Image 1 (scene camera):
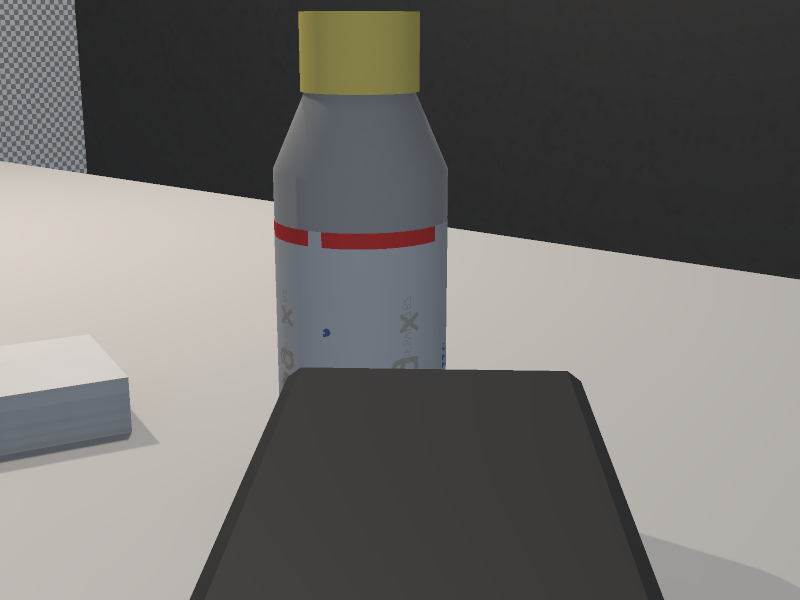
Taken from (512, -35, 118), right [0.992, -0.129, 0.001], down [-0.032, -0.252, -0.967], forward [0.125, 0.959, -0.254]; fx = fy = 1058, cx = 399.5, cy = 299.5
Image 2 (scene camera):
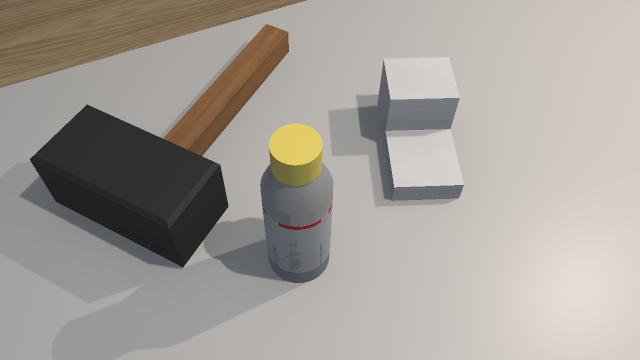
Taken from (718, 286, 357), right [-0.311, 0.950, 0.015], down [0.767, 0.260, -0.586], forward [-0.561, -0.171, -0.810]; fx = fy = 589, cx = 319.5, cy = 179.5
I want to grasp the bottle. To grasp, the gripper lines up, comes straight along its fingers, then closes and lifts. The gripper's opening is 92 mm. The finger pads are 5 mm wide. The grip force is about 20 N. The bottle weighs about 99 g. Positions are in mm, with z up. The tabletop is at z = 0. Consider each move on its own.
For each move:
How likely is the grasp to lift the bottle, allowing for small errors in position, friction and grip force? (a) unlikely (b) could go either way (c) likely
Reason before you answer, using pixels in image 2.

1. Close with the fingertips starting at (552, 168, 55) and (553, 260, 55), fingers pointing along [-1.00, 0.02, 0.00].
Open fingertips: (212, 211) and (357, 256)
Their height above the table: 55 mm
Way in: clear.
The fingers overlap it by 4 mm from their tips.
They only catch its edge, so the first finger pushes it aside.
Answer: a

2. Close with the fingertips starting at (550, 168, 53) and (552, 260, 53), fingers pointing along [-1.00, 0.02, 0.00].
Open fingertips: (214, 210) and (358, 255)
Their height above the table: 53 mm
Way in: clear.
The fingers overlap it by 5 mm from their tips.
They meet a corner or a slope.
That's too steep for friction to hold.
Answer: a
